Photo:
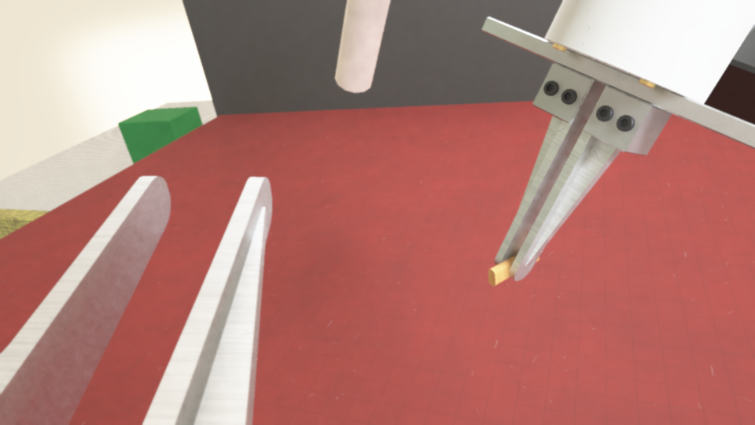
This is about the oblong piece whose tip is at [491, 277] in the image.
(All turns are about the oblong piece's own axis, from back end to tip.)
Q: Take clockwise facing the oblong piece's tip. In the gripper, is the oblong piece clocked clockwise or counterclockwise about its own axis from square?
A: Counterclockwise
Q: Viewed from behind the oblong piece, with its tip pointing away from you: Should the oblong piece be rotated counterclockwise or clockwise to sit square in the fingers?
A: Counterclockwise
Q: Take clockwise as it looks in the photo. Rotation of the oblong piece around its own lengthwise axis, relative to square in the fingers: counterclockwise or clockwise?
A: Counterclockwise
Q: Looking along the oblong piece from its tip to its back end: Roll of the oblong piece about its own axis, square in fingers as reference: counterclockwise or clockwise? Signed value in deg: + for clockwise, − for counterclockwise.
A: -15.8
